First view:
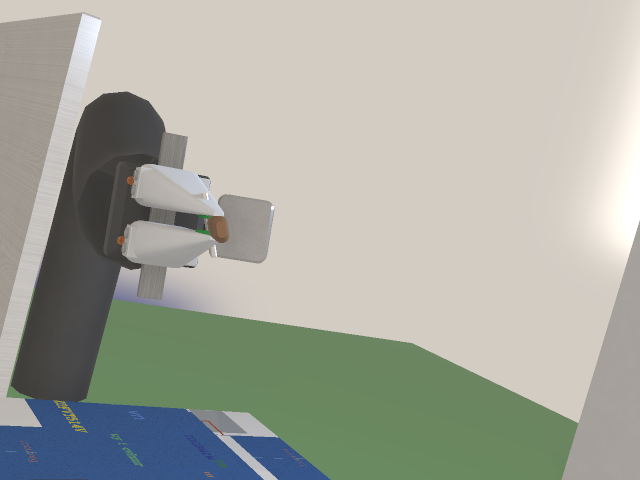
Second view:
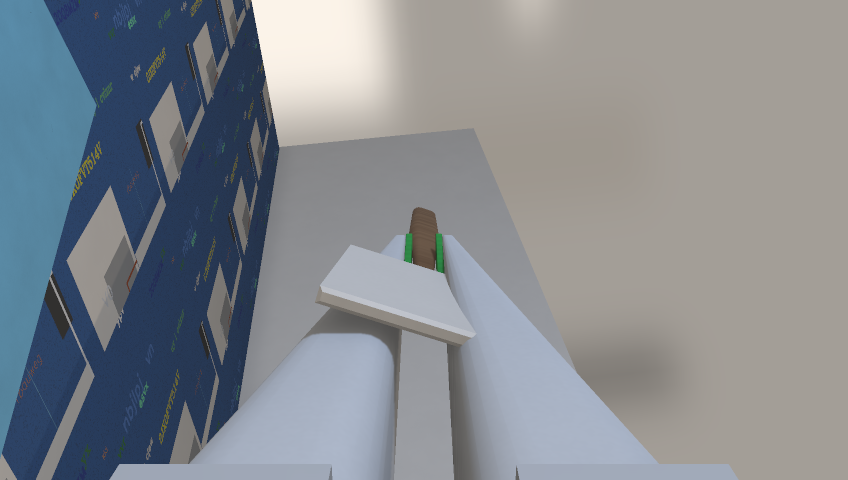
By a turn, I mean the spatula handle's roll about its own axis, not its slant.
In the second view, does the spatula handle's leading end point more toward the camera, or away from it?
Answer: away
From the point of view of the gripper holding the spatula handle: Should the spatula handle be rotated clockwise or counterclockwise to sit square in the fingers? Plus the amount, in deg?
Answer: counterclockwise, 17.6 degrees
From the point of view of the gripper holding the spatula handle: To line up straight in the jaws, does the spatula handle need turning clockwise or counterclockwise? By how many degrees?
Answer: counterclockwise, 17.6 degrees
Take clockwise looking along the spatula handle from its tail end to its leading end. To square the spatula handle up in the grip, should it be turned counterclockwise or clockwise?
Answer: counterclockwise
